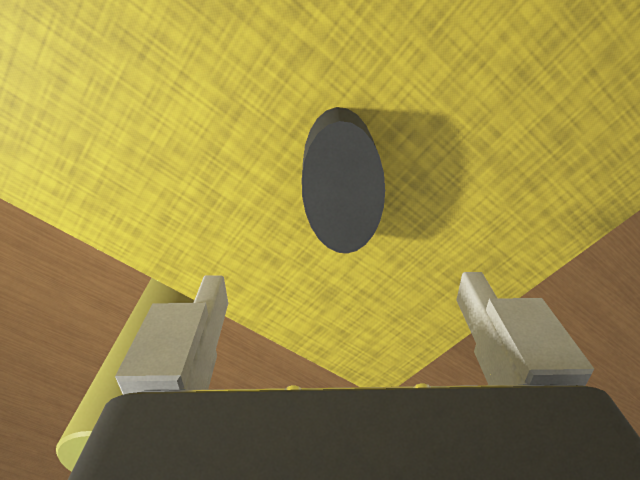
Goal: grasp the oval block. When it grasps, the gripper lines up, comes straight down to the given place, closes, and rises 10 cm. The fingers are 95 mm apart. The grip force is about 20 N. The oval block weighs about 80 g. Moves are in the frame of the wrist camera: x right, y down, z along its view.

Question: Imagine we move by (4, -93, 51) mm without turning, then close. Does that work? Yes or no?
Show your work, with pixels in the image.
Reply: Open fingertips: (257, 104) and (433, 102)
Their height above the table: 14 mm
Way in: clear.
The fingers overlap it by 15 mm from their tips.
They meet a corner or a slope.
That's too steep for friction to hold.
Answer: No
